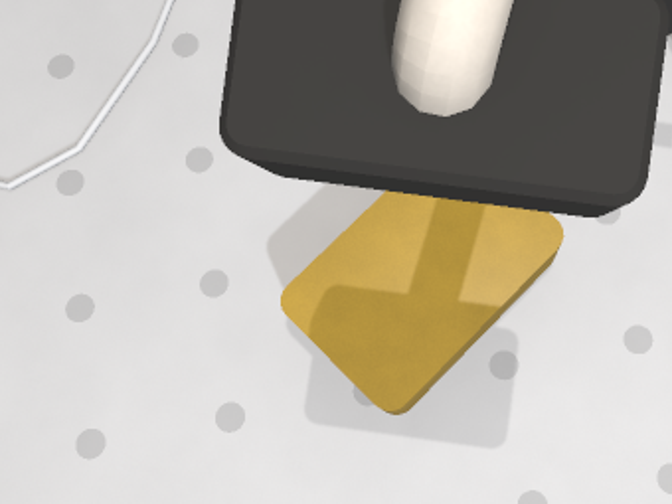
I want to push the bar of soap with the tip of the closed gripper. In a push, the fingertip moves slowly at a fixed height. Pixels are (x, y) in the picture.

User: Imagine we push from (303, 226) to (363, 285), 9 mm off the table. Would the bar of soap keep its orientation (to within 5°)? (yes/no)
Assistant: no
